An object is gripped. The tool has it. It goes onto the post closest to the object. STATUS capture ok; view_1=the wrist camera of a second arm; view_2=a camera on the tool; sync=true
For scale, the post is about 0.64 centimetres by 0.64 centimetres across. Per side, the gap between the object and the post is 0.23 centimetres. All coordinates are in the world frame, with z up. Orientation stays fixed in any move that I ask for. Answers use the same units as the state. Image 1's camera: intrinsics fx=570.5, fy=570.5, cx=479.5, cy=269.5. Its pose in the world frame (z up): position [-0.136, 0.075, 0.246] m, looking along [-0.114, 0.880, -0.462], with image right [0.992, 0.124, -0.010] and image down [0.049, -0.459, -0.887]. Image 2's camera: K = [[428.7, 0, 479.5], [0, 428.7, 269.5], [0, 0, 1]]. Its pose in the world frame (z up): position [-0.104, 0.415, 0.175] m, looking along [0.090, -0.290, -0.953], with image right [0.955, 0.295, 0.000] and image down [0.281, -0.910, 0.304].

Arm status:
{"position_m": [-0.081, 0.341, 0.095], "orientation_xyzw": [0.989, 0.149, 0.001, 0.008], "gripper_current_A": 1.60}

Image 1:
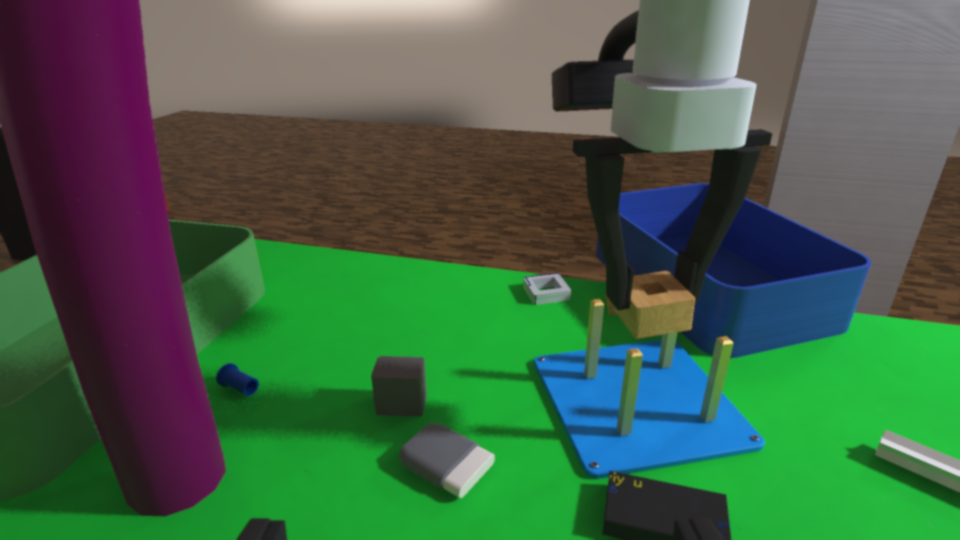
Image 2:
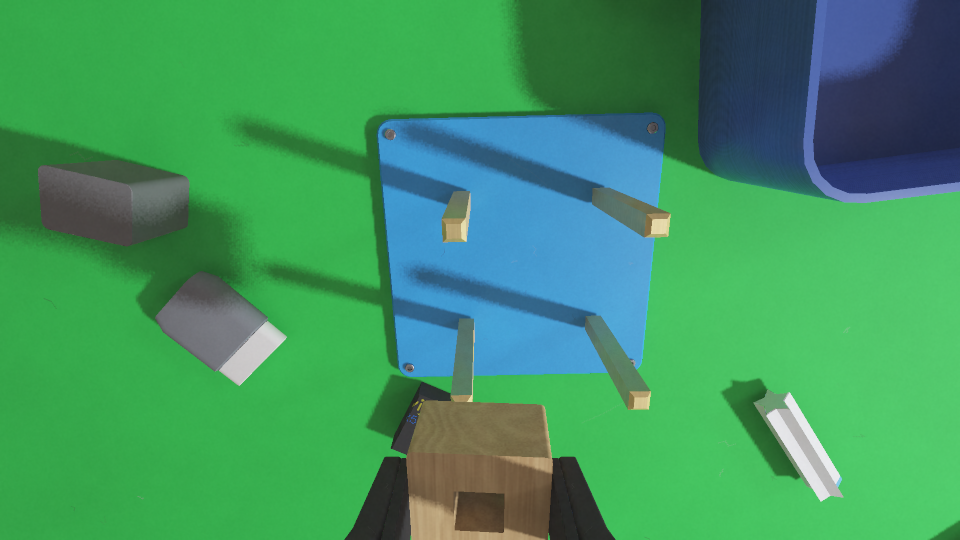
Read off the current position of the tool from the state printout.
[-0.081, 0.341, 0.095]
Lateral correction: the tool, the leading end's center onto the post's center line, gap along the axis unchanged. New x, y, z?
[-0.087, 0.339, 0.095]
